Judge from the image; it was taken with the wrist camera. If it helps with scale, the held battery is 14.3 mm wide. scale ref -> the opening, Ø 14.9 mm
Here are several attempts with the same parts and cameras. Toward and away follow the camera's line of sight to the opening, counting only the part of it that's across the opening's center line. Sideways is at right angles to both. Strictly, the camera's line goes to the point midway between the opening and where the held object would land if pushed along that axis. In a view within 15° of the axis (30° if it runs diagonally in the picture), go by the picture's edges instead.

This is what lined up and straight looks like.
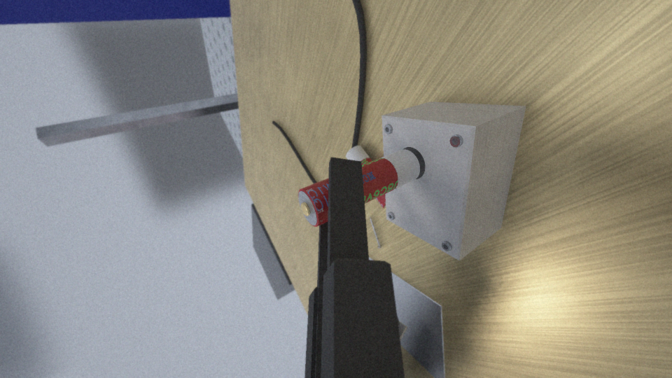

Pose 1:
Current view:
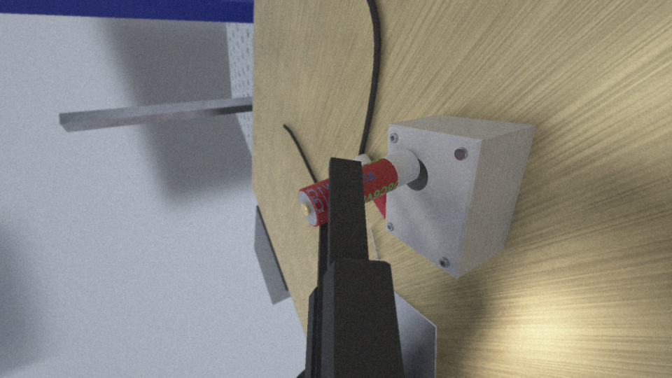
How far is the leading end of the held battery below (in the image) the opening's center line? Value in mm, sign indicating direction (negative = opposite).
-4.6

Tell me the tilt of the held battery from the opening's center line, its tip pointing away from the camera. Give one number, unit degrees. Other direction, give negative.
1

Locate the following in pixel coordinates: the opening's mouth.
(414, 174)

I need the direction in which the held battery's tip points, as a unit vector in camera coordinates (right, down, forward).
[0.82, -0.34, 0.45]

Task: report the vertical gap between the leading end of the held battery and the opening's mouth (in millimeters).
0.8

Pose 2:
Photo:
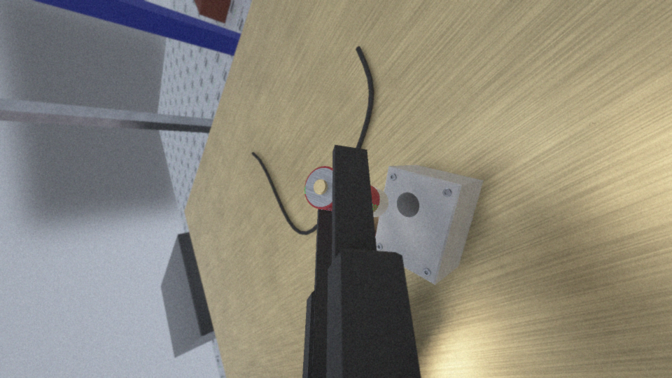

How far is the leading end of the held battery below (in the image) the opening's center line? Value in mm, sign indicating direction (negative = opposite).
-5.0

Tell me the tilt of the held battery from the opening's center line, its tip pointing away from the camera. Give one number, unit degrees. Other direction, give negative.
20

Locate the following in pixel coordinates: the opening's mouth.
(407, 204)

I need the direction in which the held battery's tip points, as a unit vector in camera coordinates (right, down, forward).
[0.48, 0.15, 0.86]

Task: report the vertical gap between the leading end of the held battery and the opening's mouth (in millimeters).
31.7

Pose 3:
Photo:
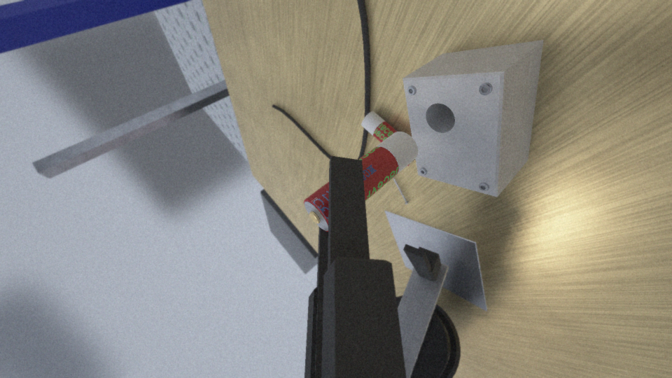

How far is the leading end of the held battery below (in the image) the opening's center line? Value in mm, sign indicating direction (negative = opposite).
-0.2

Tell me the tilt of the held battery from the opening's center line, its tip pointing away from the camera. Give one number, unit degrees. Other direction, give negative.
0

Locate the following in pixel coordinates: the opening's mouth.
(439, 118)

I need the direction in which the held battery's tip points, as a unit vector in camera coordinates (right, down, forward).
[0.73, -0.56, 0.40]

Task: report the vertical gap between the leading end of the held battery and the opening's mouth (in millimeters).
26.5

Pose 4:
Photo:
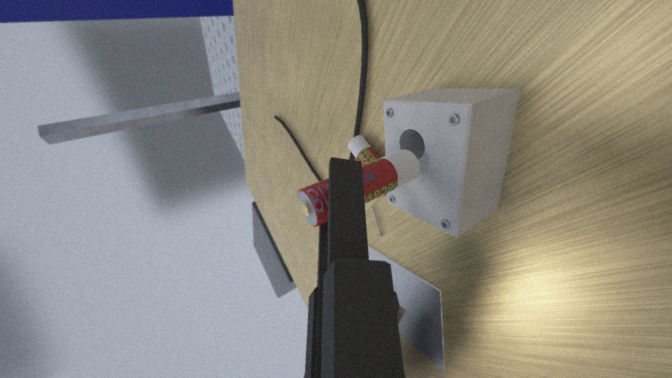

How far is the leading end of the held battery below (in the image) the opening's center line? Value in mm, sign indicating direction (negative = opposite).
7.6

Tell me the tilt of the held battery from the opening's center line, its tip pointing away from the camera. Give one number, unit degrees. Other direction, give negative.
0

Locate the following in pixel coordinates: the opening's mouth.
(411, 145)

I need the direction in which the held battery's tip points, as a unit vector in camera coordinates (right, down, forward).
[0.82, -0.34, 0.45]

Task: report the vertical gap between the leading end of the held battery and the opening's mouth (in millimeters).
9.2

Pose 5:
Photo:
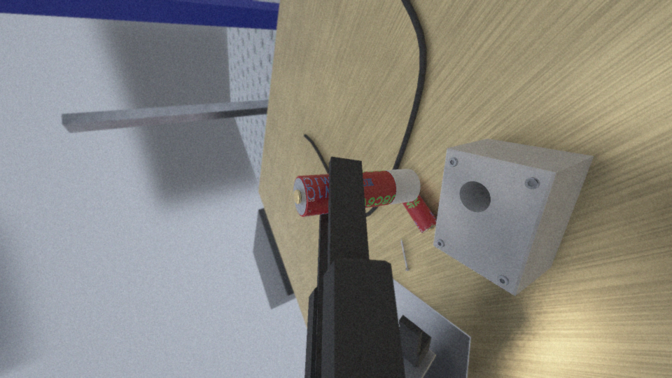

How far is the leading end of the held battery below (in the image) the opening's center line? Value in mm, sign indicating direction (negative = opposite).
-14.6

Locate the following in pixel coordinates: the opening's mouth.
(474, 196)

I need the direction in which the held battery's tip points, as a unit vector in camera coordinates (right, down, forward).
[0.89, -0.08, 0.46]

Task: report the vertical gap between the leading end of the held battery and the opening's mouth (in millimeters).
29.9

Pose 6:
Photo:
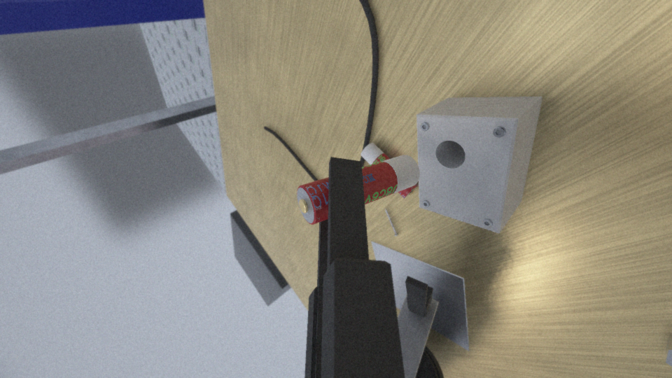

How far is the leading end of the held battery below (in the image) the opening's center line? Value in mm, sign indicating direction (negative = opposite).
-6.0

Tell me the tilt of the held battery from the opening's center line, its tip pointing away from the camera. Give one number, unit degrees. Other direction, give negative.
-1

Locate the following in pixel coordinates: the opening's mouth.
(449, 154)

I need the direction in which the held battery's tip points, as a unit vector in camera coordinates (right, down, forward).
[0.84, -0.27, 0.47]

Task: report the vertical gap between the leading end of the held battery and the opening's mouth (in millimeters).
30.3

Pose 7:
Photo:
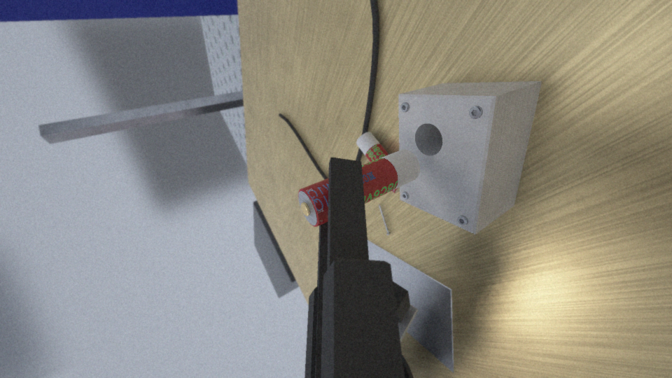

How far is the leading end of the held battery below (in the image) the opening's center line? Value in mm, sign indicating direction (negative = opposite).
6.9

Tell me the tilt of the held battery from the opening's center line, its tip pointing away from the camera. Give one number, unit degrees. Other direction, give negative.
0

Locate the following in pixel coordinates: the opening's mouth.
(428, 139)

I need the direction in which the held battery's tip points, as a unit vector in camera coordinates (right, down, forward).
[0.82, -0.34, 0.45]

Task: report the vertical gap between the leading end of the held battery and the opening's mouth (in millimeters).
14.3
